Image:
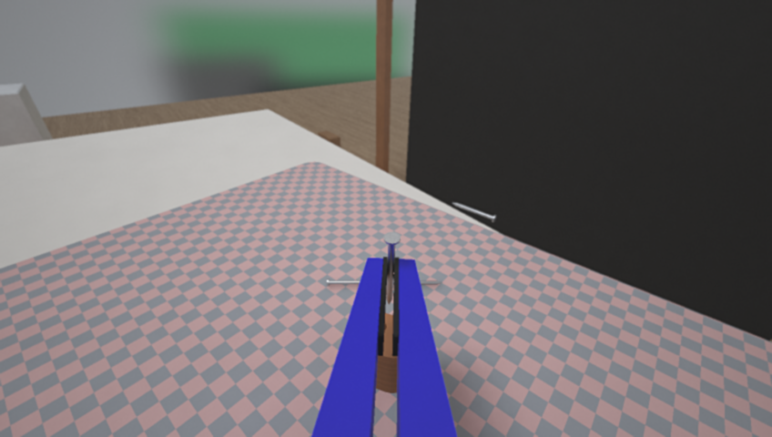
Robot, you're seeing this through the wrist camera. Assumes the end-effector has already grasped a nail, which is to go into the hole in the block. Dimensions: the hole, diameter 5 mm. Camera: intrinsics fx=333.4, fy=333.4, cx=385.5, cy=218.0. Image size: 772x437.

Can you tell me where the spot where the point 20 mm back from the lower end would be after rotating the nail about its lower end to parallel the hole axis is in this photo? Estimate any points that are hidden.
[390, 270]
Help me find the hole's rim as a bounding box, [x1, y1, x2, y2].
[376, 321, 386, 330]
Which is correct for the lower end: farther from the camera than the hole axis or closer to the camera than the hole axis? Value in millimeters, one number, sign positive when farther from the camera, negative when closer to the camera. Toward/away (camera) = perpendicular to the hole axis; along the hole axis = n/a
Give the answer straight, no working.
1.9
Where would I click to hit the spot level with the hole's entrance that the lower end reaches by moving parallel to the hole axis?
[388, 322]
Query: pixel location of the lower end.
[389, 304]
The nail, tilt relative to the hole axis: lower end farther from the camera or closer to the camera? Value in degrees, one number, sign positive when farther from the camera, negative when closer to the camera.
9
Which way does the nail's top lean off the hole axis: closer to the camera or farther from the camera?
Closer
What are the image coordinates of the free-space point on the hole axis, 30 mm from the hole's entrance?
[382, 277]
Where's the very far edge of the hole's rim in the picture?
[381, 321]
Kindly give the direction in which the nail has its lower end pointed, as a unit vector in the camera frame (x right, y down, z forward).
[-0.02, 0.76, 0.65]
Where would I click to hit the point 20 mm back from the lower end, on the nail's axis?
[390, 275]
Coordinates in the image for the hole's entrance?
[381, 325]
